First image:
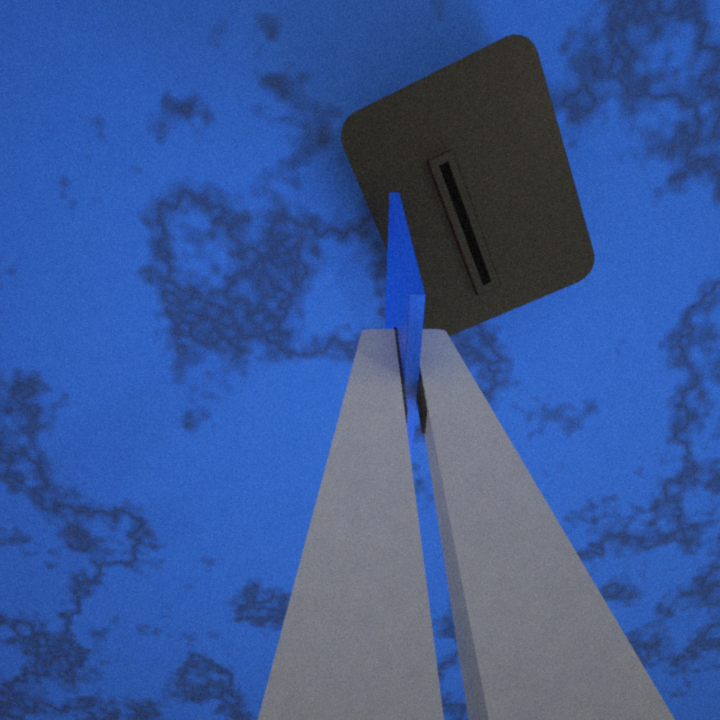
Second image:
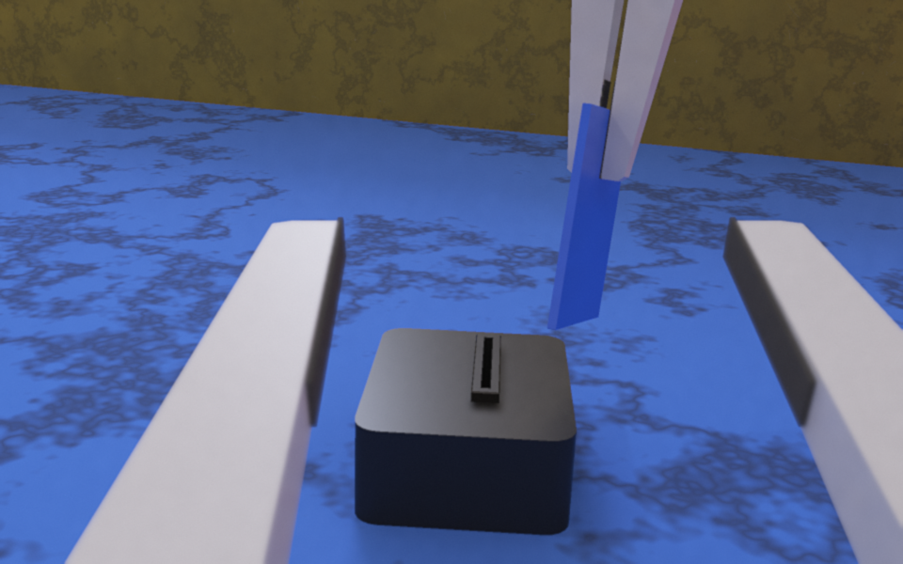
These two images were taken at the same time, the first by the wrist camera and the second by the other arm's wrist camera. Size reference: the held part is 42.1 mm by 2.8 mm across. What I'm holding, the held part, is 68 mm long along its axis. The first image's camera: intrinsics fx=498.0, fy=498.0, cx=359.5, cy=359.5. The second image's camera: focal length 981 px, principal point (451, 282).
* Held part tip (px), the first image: (391, 262)
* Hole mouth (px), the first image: (466, 226)
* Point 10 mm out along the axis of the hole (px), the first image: (473, 229)
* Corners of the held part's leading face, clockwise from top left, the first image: (389, 192), (399, 192), (393, 322), (385, 322)
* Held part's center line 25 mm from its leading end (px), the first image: (396, 297)
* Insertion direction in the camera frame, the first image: [-0.01, -0.35, 0.94]
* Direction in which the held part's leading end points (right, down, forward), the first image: [0.00, -0.54, 0.84]
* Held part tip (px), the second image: (574, 322)
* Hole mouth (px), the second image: (487, 361)
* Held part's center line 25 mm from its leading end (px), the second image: (586, 246)
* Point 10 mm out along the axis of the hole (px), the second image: (488, 333)
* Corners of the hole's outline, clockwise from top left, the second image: (483, 337), (493, 337), (490, 388), (480, 388)
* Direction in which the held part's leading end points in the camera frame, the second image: [-0.14, 0.98, 0.14]
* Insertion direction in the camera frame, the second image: [-0.03, 0.95, 0.32]
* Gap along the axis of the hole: 16 mm
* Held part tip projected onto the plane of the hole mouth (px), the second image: (570, 368)
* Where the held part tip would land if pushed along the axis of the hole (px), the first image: (388, 254)

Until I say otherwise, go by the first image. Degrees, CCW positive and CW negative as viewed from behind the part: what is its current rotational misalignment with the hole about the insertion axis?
-24°

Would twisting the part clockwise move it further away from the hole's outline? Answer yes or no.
Yes

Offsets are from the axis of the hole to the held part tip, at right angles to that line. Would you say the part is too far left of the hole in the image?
Yes

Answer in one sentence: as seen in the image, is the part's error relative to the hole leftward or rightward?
Its error is leftward.

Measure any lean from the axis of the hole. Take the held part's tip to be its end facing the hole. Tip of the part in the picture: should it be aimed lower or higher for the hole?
lower

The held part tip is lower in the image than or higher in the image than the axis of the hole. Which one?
Lower

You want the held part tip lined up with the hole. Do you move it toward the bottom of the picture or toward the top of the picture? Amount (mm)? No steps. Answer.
9 mm up

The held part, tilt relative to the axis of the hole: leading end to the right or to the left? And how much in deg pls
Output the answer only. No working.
1° right
